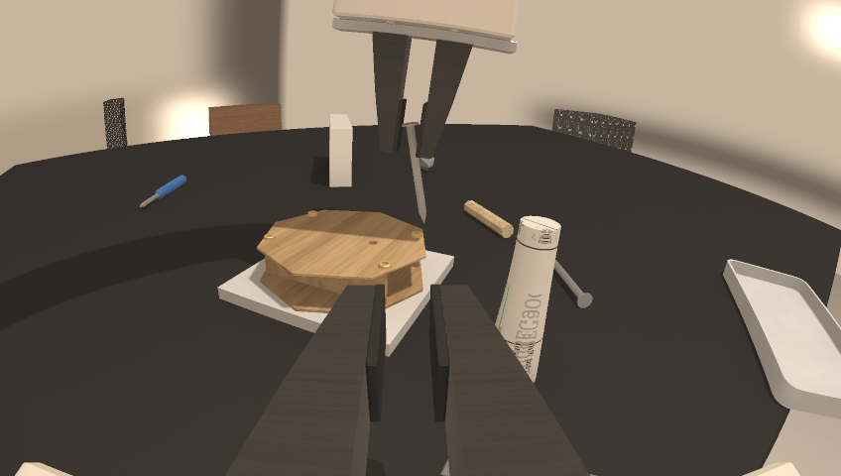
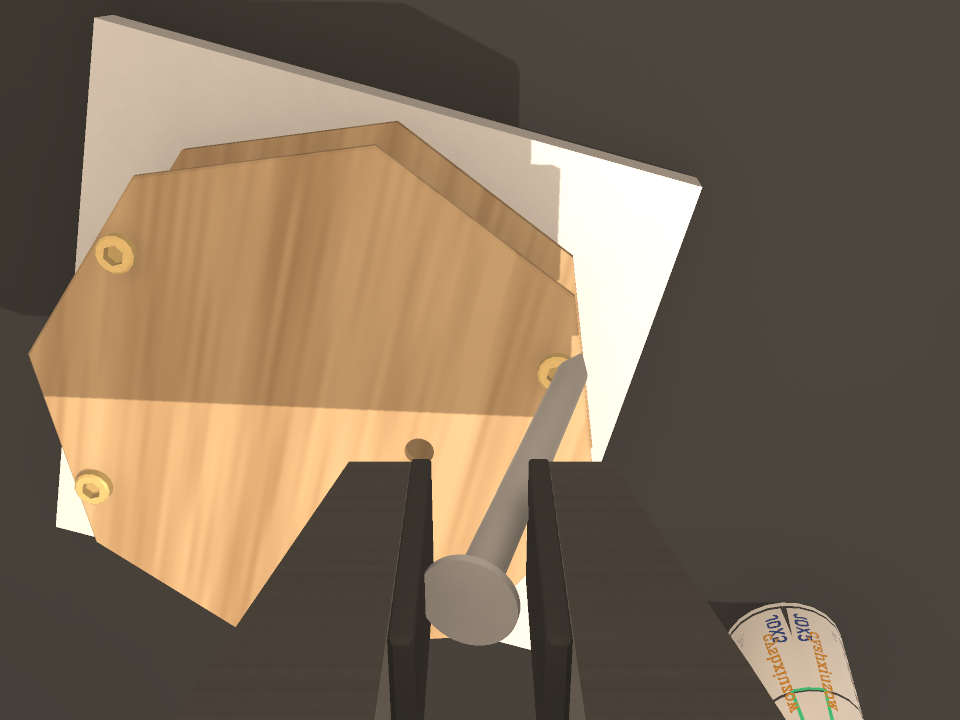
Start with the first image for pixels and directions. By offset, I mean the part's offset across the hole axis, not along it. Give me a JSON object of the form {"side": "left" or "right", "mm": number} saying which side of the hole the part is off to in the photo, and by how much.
{"side": "right", "mm": 30.1}
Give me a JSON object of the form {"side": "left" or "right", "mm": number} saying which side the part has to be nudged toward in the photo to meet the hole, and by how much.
{"side": "left", "mm": 30.1}
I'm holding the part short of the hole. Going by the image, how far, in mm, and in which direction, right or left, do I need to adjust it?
30.1 mm, left
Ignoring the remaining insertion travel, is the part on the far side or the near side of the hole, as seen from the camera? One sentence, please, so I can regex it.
It is on the far side.
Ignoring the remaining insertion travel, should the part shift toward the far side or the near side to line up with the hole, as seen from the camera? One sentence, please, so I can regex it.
It should shift toward the near side.
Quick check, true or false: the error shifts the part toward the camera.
False
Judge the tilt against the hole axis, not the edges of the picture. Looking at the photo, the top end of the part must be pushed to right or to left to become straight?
right
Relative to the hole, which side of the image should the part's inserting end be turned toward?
Left
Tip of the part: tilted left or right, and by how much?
Right by 12°
